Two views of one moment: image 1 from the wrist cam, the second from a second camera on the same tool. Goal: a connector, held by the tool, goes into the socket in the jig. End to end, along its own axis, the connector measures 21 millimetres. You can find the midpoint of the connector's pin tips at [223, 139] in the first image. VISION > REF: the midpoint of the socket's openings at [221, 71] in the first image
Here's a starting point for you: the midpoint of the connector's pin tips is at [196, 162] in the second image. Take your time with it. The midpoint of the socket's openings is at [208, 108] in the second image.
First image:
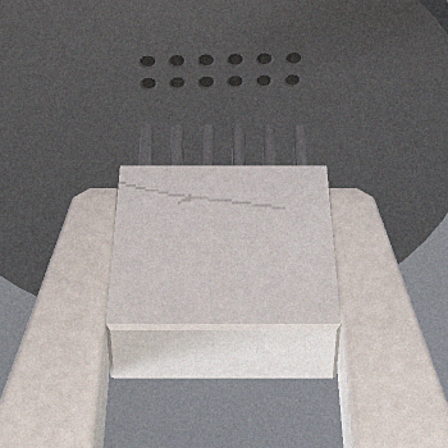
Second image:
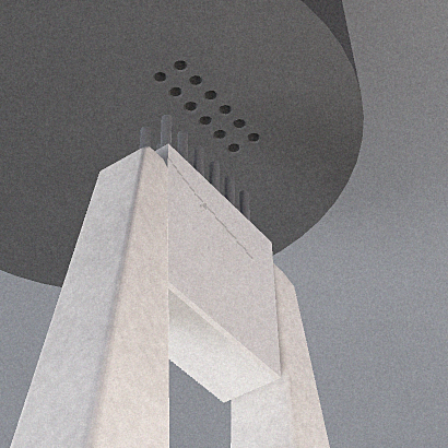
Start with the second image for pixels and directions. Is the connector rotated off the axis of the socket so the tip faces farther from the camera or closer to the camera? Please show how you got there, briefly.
If it were straight, the connector would be seen about 46° from end-on
It's seen about 44° from end-on
Its back end leans 46 - 44 = 2° closer to the camera, so its tip points farther from the camera
=> farther

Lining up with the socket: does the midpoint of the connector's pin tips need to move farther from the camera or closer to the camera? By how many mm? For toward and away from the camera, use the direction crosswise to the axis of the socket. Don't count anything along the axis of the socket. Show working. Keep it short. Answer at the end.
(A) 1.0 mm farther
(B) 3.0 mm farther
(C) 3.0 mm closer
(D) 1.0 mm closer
The second image: tip at [196, 162], socket at [208, 108]
The first image: tip at [223, 139], socket at [221, 71]
Let g be the gap along the axis, d the offset away from the second image's camera, and s the offset to the right in the second image
s ≈ -1.4 mm
In the second image it looks 5.2 mm out along the axis: 0.69 g + 0.73 d + 0.01 s = 5.2
In the first image it looks -0.1 mm across the axis (right is positive): 0.79 d + 0.61 s = -0.1
Solving: g = 6.5 mm, d = 1.0 mm
=> D
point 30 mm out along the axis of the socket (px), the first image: [236, 363]
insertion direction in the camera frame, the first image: [-0.04, -0.60, 0.80]
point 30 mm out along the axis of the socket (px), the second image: [218, 364]
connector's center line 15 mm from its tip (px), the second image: [195, 284]
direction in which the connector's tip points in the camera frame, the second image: [0.00, -0.60, 0.80]
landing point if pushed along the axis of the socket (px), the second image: [194, 115]
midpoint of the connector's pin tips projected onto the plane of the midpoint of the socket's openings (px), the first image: [220, 85]
